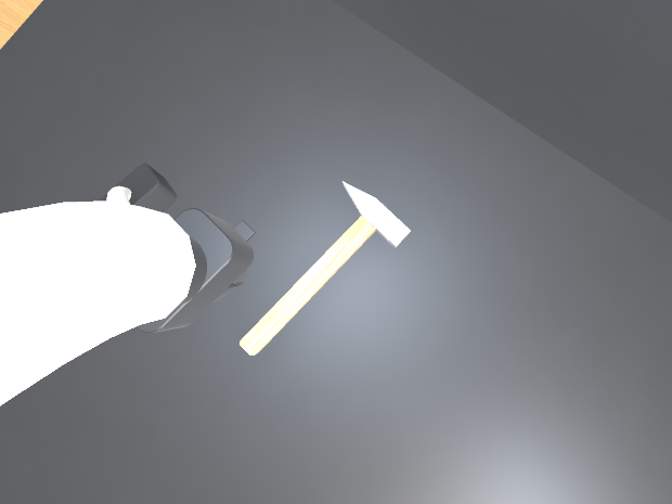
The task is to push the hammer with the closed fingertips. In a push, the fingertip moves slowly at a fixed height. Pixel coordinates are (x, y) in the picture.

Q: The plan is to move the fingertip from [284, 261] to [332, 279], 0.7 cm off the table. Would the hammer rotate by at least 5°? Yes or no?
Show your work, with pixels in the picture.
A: In the picture, it goes mostly right.
The center of mass is at [370, 224].
The push's line passes below the center of mass.
Pushing right, below the center of mass, turns it counterclockwise.
Answer: Yes
